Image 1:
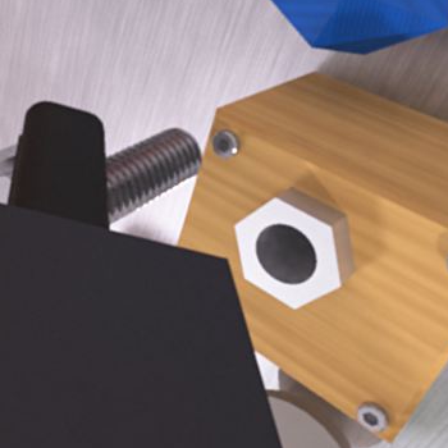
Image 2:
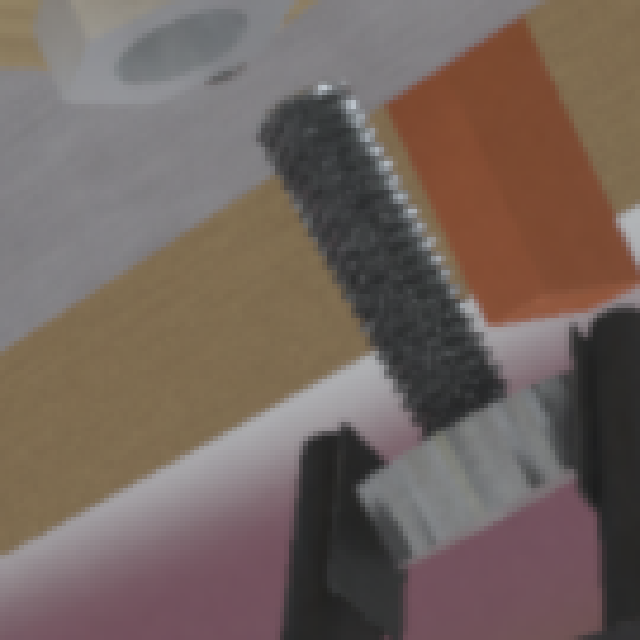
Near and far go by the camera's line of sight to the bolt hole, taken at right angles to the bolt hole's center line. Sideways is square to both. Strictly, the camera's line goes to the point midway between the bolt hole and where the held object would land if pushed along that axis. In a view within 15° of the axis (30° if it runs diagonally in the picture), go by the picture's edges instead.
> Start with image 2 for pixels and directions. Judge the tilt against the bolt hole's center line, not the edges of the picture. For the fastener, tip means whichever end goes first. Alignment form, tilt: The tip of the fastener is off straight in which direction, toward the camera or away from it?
The tip is off straight by 2° away from the camera.

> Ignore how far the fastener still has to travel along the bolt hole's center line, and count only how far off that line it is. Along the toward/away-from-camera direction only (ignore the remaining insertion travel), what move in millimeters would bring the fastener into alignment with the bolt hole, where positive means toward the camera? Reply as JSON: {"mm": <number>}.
{"mm": 28}

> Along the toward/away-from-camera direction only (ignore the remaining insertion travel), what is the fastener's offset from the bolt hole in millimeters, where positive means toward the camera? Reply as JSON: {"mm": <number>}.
{"mm": -28}

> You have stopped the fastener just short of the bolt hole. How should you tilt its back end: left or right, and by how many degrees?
Left, 4°

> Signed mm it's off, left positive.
-8 mm
